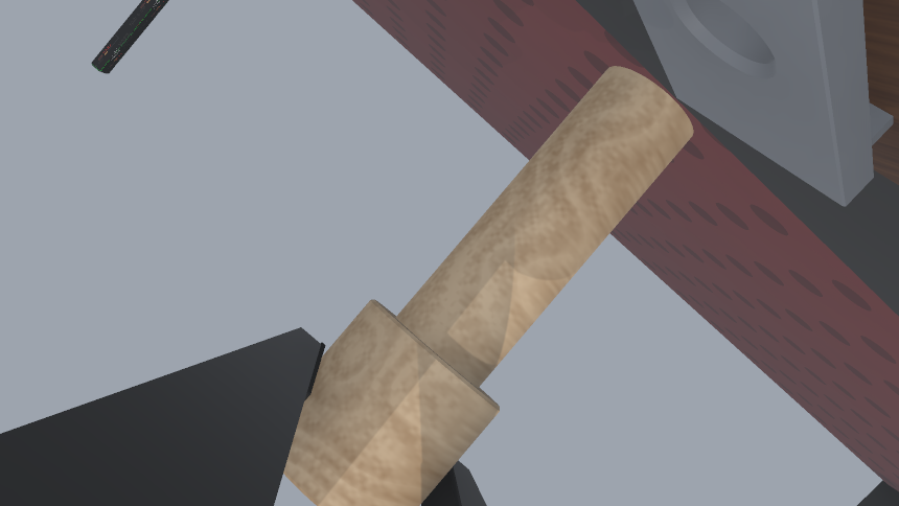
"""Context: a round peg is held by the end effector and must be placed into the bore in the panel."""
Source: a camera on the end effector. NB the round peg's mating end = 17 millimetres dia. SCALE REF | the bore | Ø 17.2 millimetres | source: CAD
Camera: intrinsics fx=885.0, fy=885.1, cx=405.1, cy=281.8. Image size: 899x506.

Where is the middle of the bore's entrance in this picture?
[721, 32]
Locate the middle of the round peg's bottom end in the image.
[648, 103]
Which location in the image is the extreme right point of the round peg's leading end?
[690, 137]
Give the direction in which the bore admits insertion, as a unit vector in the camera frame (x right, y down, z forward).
[0.66, -0.74, -0.11]
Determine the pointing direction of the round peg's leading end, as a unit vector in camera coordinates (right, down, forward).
[0.65, -0.76, 0.01]
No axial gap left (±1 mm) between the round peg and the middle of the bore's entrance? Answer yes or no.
no
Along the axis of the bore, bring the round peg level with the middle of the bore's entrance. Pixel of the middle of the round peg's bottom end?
[710, 35]
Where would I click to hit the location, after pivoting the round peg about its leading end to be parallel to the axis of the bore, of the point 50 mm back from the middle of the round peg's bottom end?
[436, 336]
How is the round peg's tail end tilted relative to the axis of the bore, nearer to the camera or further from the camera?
nearer
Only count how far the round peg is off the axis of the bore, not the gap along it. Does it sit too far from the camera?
Yes.
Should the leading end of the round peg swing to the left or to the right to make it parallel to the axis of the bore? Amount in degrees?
right, 2°
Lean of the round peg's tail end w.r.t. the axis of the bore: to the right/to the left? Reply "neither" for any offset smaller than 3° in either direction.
neither
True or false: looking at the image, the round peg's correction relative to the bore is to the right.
True
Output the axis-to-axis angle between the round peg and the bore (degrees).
7°
